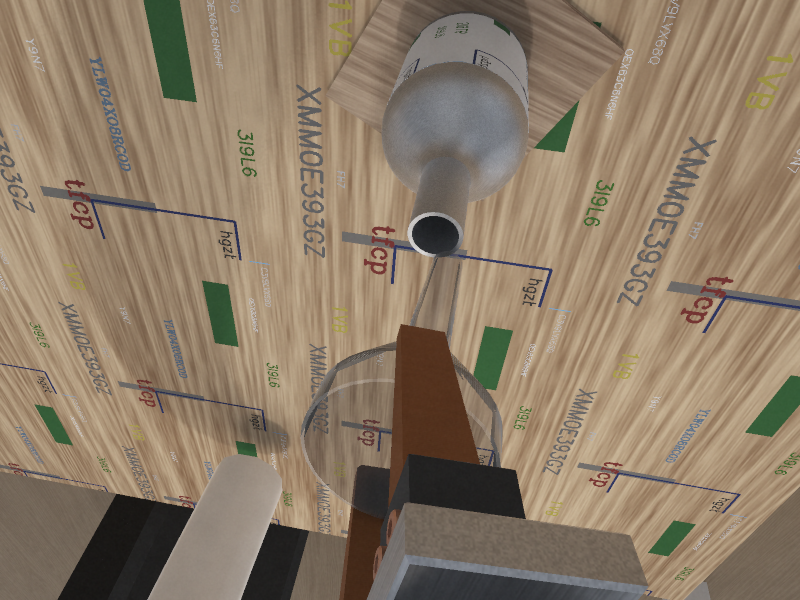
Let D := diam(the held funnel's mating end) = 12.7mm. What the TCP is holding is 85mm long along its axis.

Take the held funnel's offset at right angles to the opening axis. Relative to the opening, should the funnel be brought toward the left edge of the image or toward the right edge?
It should be brought toward the left edge.
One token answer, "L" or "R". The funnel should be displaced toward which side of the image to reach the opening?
L
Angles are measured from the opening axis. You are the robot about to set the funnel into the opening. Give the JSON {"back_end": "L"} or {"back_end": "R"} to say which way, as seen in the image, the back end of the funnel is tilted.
{"back_end": "L"}
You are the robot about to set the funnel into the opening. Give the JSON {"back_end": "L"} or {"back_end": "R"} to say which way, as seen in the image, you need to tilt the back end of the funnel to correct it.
{"back_end": "R"}
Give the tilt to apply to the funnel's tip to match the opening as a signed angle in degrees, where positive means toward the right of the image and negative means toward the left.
-3°
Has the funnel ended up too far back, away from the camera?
Yes
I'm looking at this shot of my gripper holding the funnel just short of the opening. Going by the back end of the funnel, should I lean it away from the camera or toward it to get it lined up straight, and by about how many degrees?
Away from the camera, 10°
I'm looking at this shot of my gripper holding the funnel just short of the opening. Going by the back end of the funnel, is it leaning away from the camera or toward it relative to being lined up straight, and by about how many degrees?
Toward the camera, 10°
